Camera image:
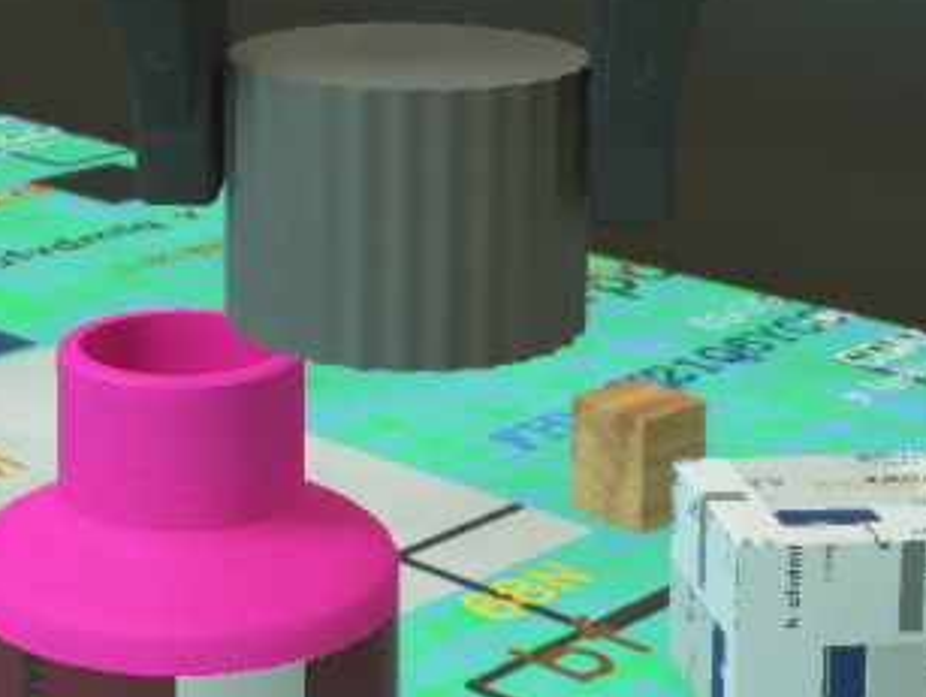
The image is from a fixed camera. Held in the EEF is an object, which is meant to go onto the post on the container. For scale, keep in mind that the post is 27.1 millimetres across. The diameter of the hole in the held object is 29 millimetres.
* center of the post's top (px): (180, 343)
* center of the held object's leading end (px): (404, 316)
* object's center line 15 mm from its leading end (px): (406, 162)
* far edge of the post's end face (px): (185, 308)
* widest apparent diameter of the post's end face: 238 px
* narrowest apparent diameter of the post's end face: 72 px
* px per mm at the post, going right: 9.2
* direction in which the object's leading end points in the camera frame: [0.01, 0.99, 0.15]
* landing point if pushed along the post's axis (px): (403, 442)
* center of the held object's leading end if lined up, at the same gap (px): (180, 231)
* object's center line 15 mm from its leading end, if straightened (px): (406, 162)
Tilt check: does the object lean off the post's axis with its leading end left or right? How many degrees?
0.0°
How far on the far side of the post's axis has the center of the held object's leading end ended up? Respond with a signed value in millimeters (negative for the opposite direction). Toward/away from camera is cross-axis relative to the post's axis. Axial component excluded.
-30.5
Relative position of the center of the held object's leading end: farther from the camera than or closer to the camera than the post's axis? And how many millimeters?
30.5 mm closer
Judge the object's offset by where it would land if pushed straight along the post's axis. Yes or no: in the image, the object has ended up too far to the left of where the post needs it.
No
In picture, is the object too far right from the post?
Yes
